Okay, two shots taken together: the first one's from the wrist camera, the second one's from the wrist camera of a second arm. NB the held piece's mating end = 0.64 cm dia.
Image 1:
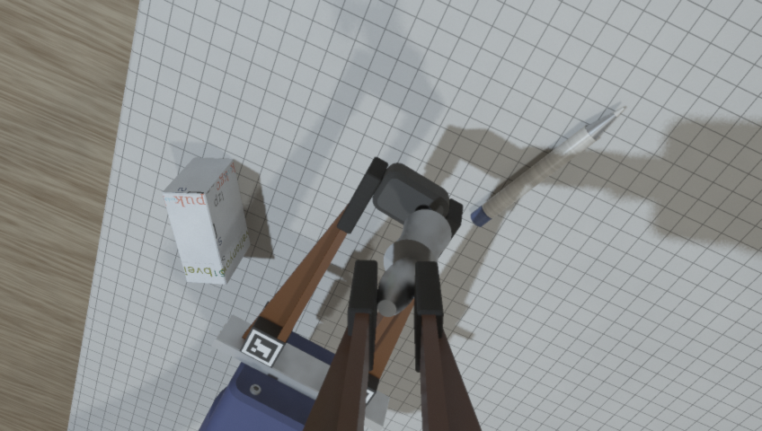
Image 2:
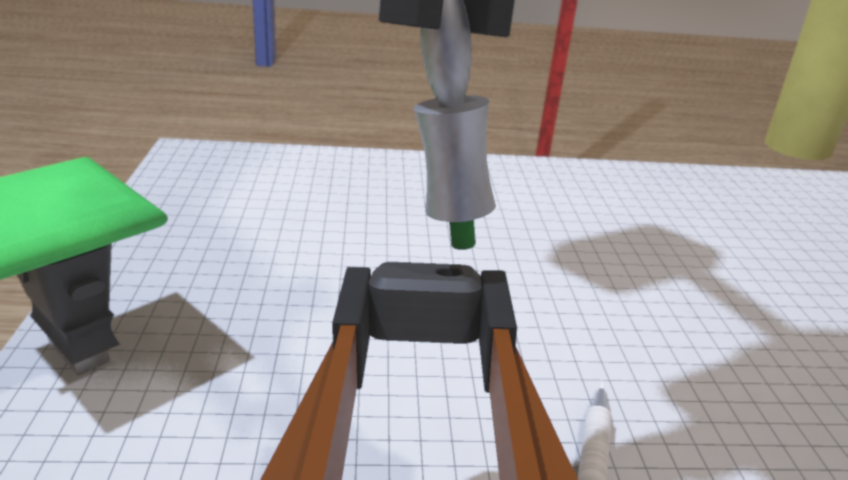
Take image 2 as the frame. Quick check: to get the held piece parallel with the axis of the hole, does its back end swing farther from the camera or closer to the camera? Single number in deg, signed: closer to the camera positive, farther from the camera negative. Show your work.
If it were straight, the held piece would be seen about 73° from end-on
It's seen about 65° from end-on
Its back end leans 73 - 65 = 8° closer to the camera, so its tip points farther from the camera
Answer: -8
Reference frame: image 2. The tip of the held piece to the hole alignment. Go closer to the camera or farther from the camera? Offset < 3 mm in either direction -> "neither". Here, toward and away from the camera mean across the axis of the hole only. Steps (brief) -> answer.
Image 2: tip at (463, 245), hole at (449, 271)
Image 1: tip at (432, 221), hole at (423, 213)
Let g be the gap along the axis, d the offset away from image 2's camera, and s the offset to the right in image 2
s ≈ 3.4 mm
In image 2 it looks 7.0 mm out along the axis: 0.95 g + 0.33 d = 7.0
In image 1 it looks 2.7 mm out along the axis: 0.32 g - 0.84 d + 0.43 s = 2.7
Solving: g = 7.0 mm, d = 1.2 mm
Answer: neither
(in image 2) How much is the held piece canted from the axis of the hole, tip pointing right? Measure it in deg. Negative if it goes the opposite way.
7
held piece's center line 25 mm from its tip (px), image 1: (417, 249)
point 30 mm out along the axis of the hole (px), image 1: (420, 242)
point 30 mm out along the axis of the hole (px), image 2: (453, 156)
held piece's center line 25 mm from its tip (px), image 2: (455, 151)
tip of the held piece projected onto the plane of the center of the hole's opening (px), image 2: (462, 270)
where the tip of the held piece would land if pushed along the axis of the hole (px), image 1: (433, 215)
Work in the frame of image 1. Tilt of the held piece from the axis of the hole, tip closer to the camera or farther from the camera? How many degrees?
4° closer
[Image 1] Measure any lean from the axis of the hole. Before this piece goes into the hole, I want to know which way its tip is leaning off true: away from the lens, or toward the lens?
Toward the lens
